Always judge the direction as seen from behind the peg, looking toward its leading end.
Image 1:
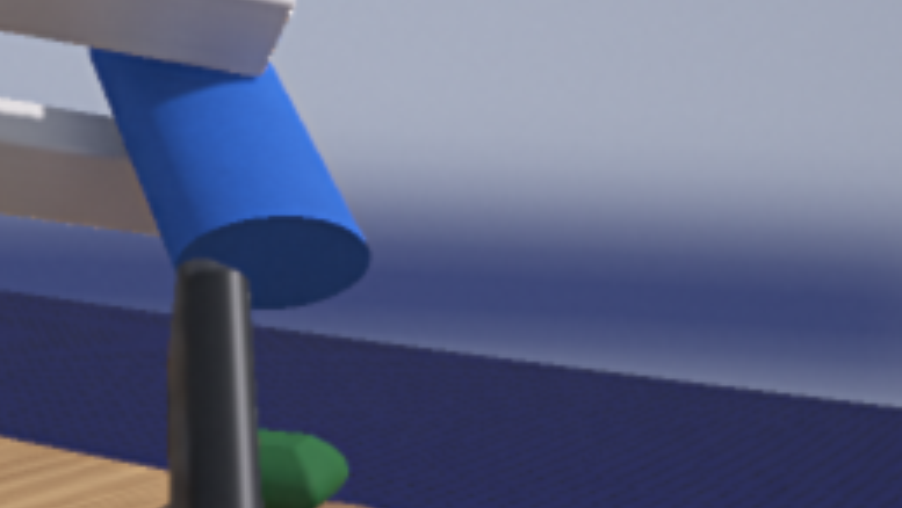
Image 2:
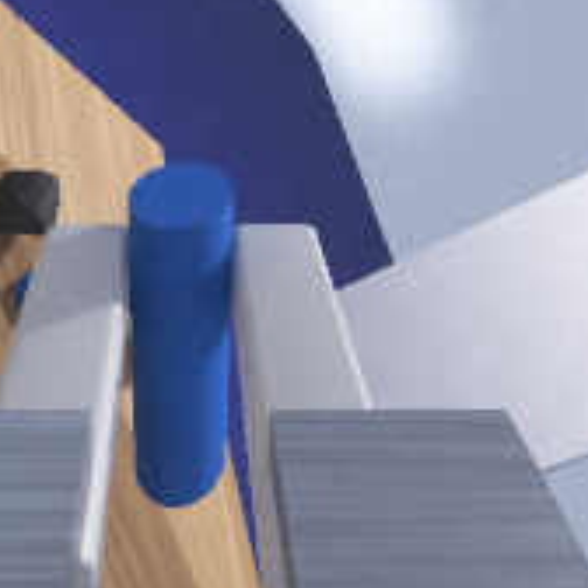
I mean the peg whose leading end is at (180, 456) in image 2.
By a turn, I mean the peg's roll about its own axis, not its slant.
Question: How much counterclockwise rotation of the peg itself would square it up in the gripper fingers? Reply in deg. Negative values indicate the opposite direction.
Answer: 6.8
